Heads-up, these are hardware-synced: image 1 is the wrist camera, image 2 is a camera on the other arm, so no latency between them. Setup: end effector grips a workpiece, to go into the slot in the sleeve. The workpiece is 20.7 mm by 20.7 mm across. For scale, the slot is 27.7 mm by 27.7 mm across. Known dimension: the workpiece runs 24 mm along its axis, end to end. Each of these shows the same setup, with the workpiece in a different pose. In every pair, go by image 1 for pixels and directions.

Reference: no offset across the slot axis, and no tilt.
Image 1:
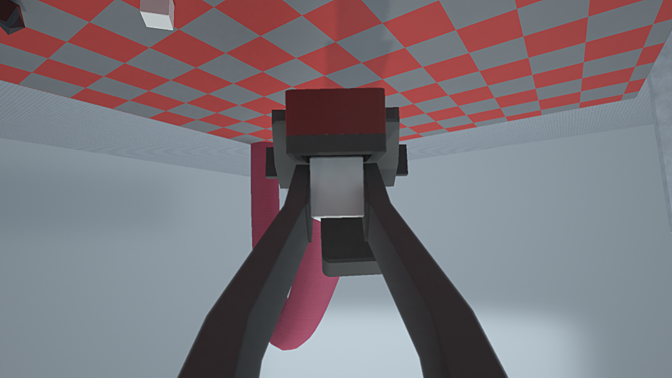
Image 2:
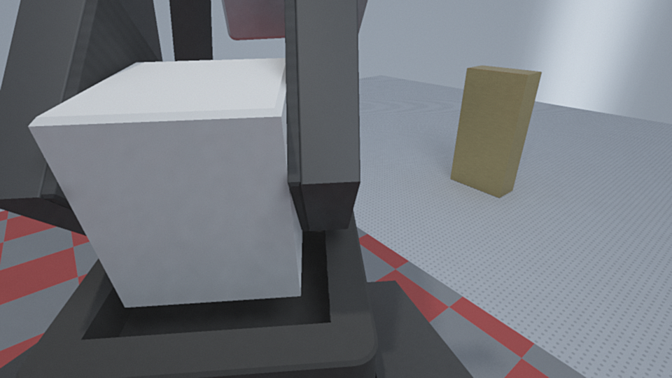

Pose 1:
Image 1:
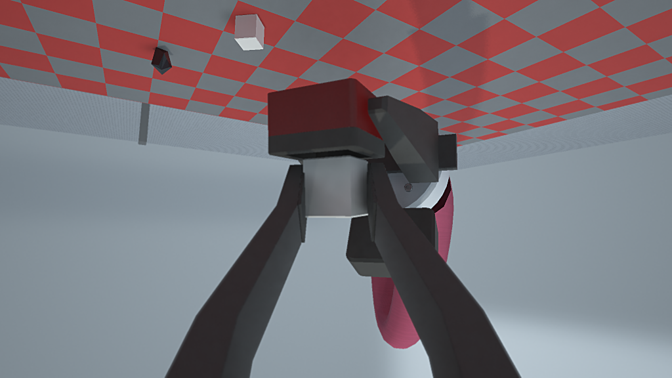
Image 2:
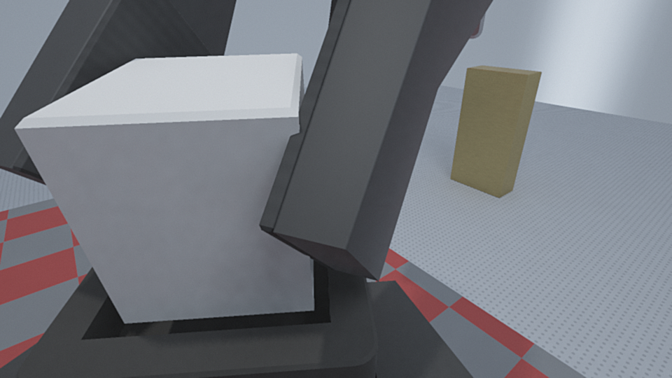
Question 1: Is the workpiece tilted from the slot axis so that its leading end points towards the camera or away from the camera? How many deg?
0°

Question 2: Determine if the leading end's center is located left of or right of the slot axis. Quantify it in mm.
right, 2.8 mm

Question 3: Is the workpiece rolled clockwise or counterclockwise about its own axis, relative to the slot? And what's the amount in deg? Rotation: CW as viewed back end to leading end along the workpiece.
0°
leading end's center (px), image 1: x=336, y=159

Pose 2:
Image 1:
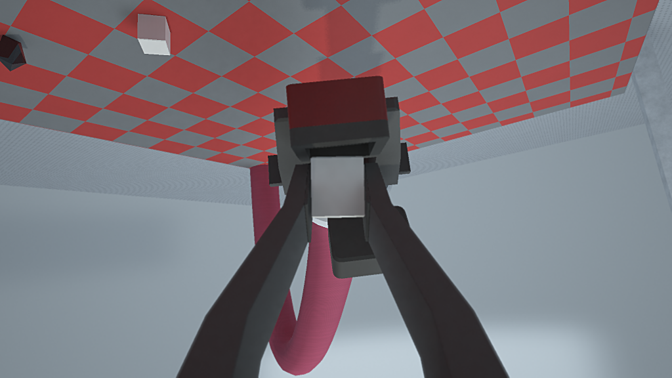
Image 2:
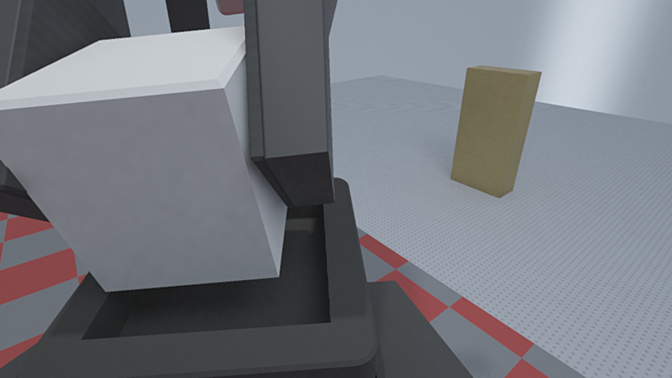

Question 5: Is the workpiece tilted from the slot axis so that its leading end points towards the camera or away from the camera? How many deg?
towards, 4°

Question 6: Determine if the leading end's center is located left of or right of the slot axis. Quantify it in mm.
left, 1.9 mm

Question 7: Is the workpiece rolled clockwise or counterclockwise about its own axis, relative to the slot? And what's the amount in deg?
clockwise, 2°
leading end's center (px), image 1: x=336, y=159

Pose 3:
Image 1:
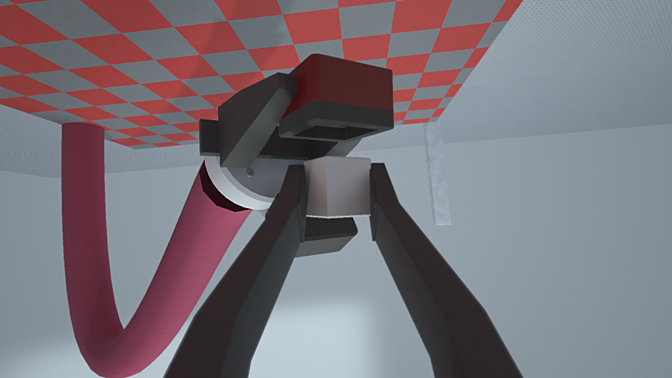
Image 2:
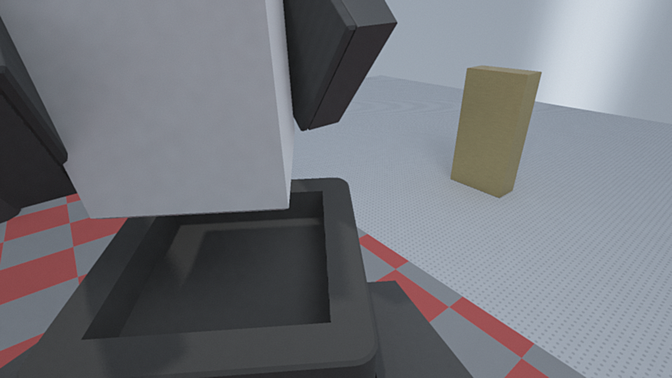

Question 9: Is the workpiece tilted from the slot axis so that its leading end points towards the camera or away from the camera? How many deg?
0°

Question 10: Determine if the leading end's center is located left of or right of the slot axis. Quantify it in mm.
right, 0.6 mm

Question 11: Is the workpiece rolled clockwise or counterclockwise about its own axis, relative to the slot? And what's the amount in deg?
0°
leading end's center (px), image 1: x=336, y=159

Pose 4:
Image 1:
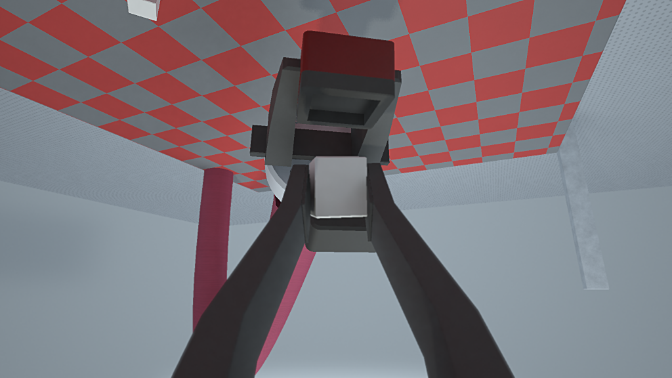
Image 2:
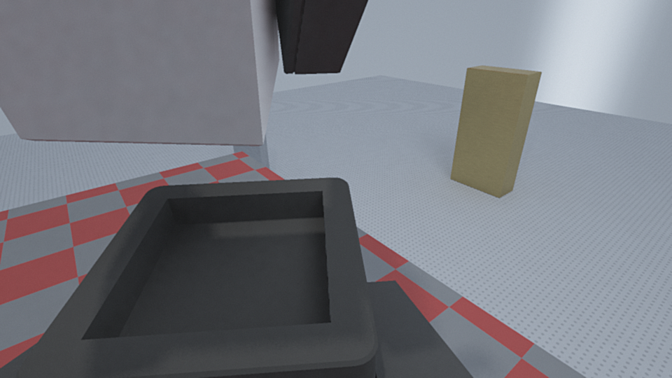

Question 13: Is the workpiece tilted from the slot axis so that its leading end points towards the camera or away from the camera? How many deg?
towards, 9°

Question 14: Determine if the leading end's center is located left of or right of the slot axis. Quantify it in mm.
left, 1.7 mm

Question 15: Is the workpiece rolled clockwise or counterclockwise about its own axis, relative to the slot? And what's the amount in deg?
clockwise, 1°
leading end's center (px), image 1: x=336, y=159
